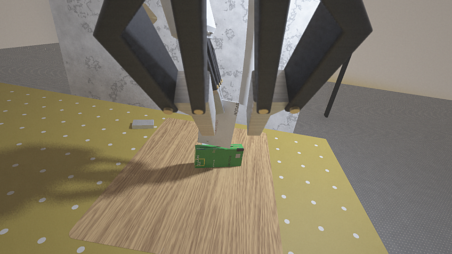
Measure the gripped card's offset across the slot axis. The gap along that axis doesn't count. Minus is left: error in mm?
-5.5 mm
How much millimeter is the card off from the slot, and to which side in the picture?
5.5 mm to the left
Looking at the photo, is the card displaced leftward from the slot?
Yes
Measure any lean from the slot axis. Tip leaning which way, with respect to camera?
Away from the camera.
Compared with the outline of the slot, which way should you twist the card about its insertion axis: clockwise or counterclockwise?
Twist it counterclockwise.
